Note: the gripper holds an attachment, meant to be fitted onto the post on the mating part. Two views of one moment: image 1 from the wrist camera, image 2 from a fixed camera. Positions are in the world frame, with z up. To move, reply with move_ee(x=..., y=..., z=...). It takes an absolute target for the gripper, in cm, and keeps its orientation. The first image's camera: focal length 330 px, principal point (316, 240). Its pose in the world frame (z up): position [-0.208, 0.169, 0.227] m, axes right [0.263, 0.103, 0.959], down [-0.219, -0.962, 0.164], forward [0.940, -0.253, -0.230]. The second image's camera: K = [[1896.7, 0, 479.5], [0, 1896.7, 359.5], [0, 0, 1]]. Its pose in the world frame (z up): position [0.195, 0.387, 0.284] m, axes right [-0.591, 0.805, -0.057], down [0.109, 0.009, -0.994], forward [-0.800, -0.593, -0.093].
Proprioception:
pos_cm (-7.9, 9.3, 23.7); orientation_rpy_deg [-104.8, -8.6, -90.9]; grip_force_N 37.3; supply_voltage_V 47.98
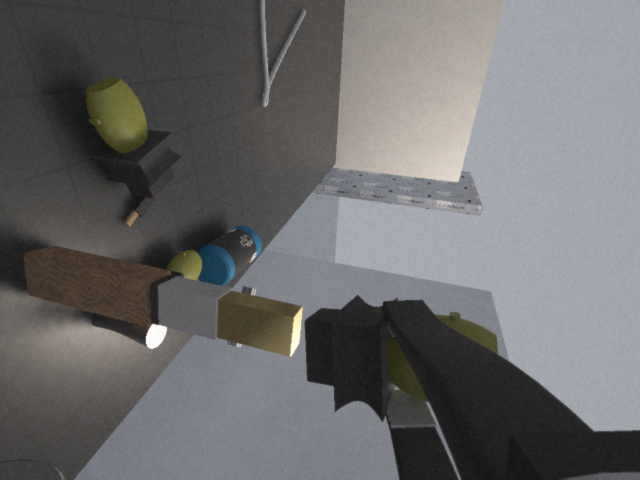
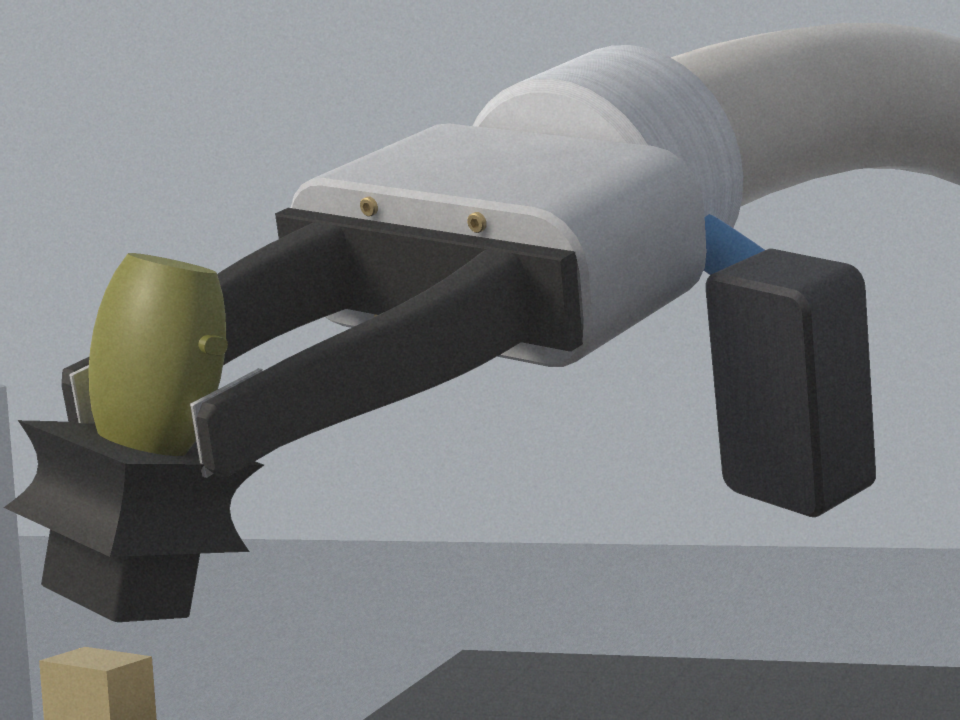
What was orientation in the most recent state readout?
[-104.8, -8.6, -90.9]
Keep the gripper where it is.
move_ee(x=-7.9, y=9.3, z=23.7)
